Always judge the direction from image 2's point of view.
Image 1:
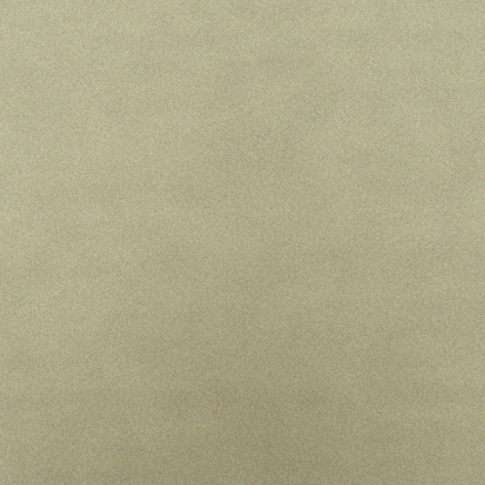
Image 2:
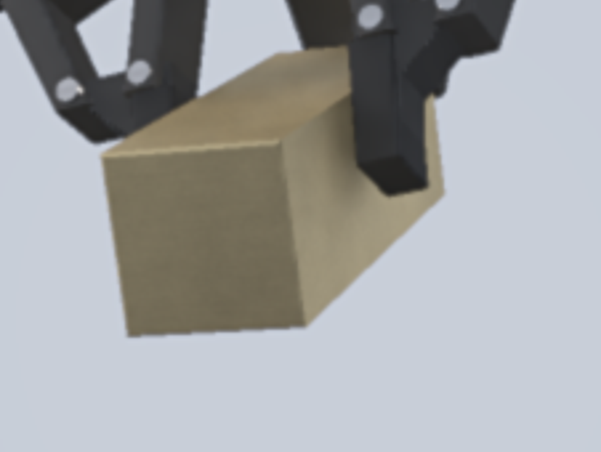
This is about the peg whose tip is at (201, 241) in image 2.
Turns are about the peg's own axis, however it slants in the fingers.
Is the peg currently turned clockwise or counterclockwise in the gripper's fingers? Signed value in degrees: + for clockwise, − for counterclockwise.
8
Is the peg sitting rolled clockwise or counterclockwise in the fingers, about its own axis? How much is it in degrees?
8° clockwise
